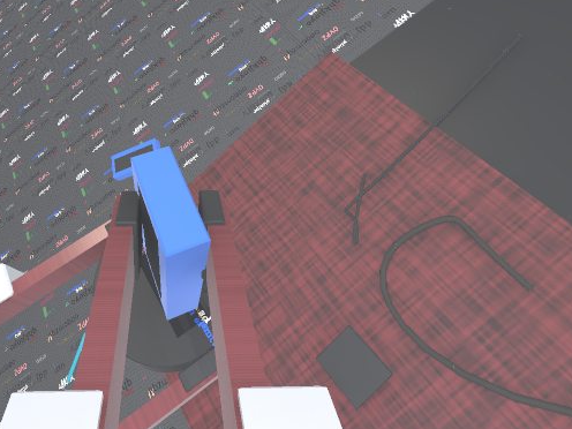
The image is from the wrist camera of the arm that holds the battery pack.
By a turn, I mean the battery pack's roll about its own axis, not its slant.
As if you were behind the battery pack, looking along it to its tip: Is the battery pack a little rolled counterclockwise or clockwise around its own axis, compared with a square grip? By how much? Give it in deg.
Counterclockwise, 20°
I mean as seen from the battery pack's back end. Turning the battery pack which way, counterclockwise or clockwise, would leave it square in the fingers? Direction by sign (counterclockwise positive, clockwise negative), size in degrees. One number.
-20
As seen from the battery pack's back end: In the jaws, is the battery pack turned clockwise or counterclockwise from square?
Counterclockwise
